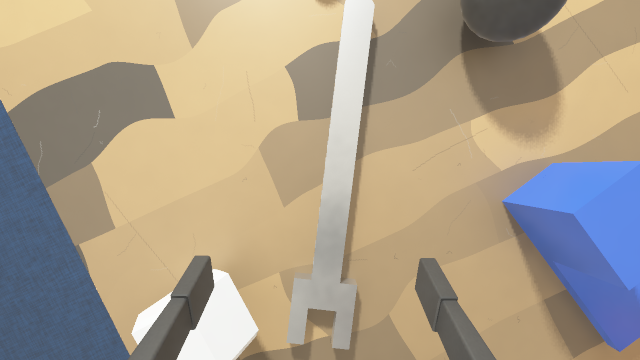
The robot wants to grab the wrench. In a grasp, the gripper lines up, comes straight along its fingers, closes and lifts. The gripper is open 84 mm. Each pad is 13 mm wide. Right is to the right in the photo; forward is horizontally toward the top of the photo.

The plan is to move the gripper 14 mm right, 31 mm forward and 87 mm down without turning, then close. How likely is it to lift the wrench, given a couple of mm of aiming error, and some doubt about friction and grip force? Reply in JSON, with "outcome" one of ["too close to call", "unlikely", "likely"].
{"outcome": "likely"}
